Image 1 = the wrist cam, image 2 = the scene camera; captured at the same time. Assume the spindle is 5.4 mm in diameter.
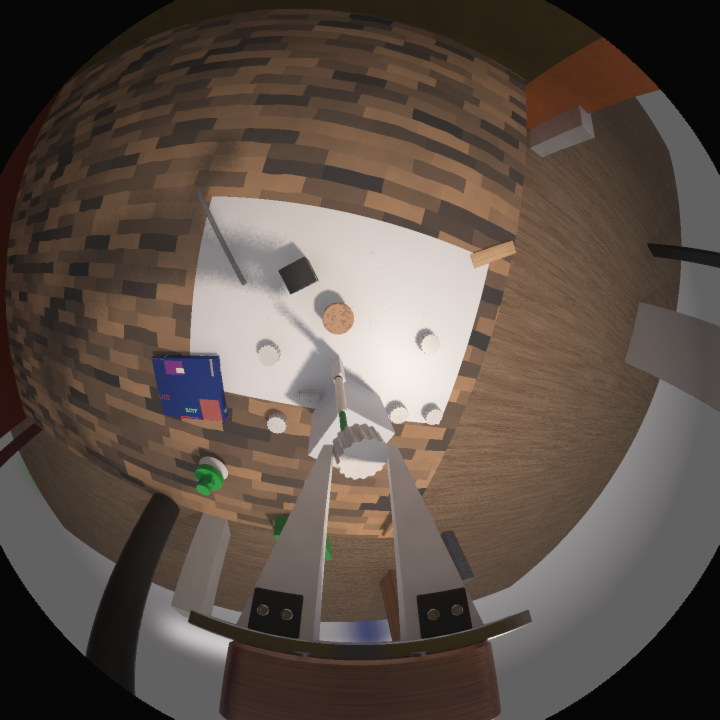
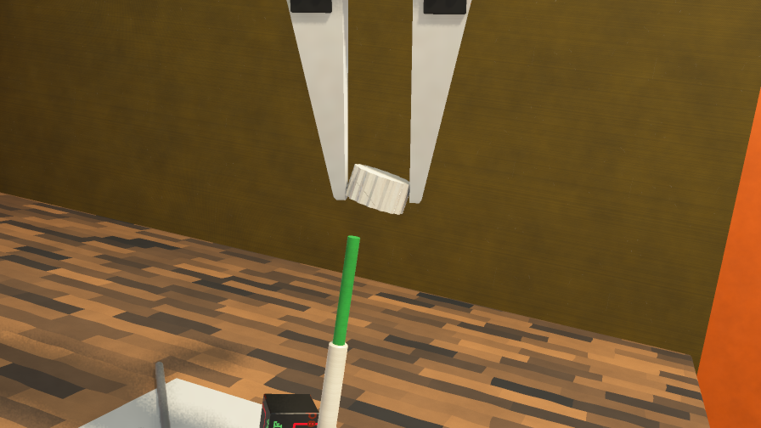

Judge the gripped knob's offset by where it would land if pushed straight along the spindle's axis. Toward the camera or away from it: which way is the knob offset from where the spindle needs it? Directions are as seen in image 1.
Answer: Toward
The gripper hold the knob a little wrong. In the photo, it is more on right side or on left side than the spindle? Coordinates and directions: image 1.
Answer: Right side
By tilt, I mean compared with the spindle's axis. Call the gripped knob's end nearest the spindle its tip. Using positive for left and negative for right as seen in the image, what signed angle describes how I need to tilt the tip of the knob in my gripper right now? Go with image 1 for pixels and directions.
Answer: -11°
